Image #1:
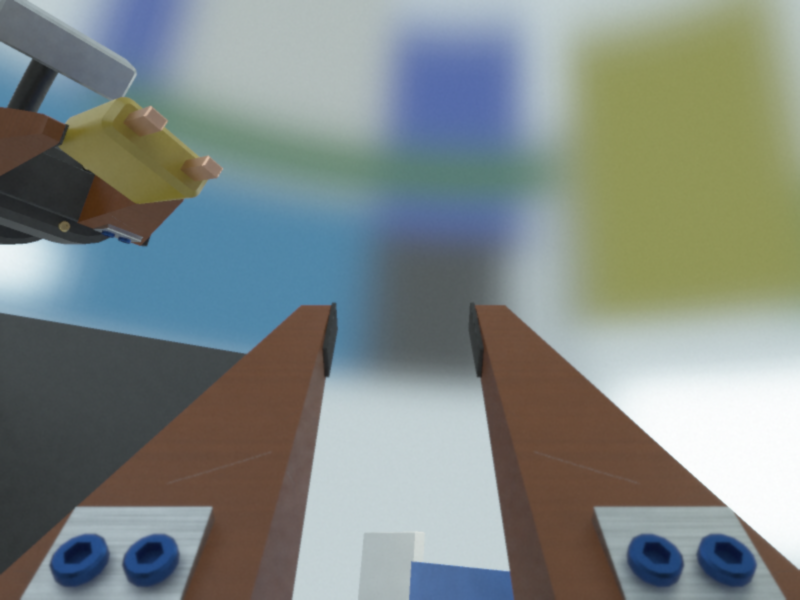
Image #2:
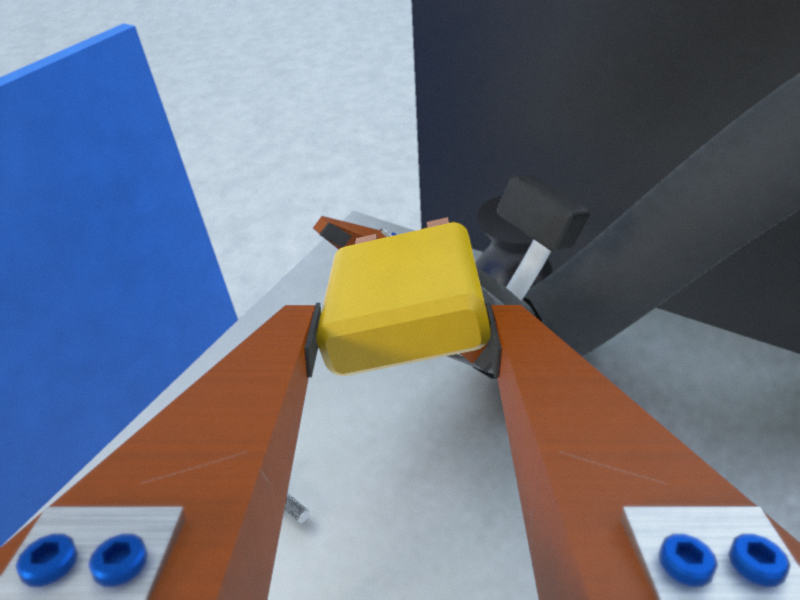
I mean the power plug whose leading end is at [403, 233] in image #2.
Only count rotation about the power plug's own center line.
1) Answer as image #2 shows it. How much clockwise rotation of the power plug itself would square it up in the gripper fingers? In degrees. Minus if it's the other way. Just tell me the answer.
13.9
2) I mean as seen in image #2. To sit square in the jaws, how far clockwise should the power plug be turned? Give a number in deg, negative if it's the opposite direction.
13.9
